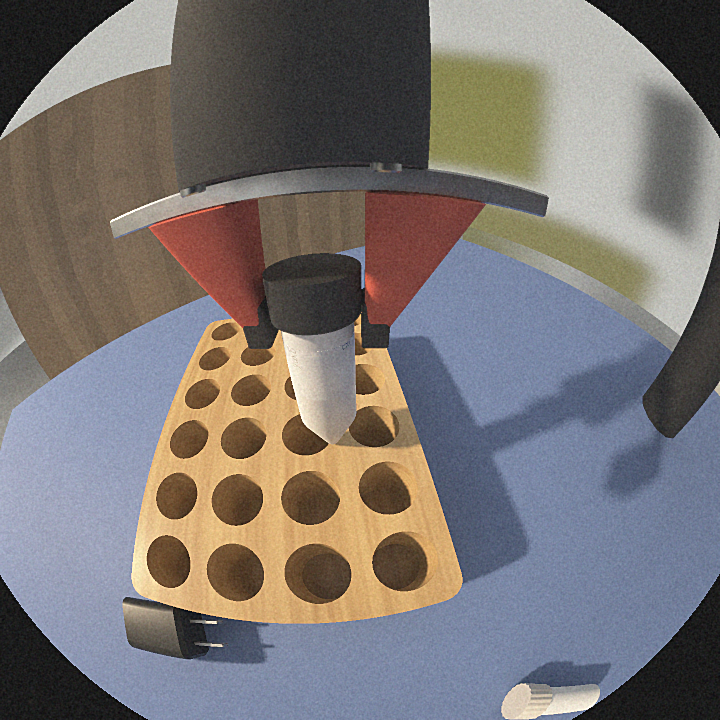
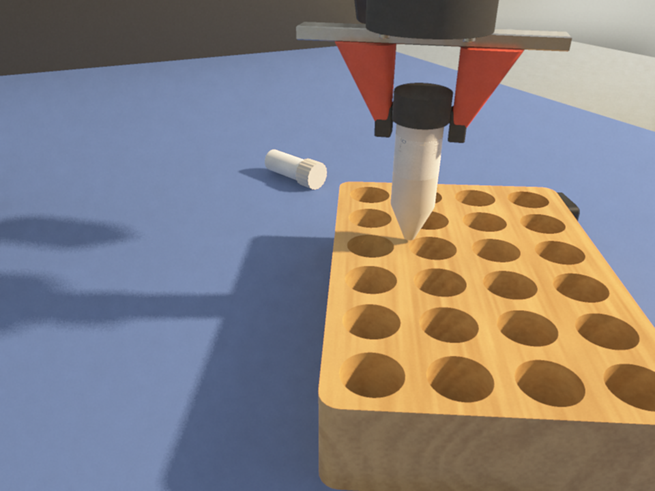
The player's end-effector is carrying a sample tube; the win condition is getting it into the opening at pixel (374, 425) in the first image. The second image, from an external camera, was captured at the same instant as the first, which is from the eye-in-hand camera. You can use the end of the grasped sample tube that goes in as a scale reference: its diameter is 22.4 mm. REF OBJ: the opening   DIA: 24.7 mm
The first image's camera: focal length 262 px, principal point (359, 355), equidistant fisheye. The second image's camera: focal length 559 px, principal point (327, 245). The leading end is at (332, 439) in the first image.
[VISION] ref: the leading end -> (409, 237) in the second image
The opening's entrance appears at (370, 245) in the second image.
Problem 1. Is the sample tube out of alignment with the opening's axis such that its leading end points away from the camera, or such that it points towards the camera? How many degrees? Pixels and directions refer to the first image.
3 degrees towards
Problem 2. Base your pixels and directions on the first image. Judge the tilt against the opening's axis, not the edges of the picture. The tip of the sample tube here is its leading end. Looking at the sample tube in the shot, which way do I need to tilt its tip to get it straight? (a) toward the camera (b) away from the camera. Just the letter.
b
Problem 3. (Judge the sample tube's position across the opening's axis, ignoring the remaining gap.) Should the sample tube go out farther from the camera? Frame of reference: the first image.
Yes
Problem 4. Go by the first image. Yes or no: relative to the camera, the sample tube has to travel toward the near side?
No
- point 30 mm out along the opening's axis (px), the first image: (377, 382)
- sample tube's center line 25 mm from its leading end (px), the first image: (327, 403)
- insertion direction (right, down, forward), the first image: [0.00, 0.76, 0.65]
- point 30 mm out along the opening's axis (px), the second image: (373, 193)
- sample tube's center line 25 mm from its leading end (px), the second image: (413, 195)
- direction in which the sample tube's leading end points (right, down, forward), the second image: [-0.01, 0.85, 0.53]
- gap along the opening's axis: 2.2 mm
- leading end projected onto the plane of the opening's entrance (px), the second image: (408, 241)
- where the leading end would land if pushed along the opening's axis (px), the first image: (333, 441)
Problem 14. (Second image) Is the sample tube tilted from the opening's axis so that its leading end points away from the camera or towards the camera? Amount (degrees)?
3 degrees away
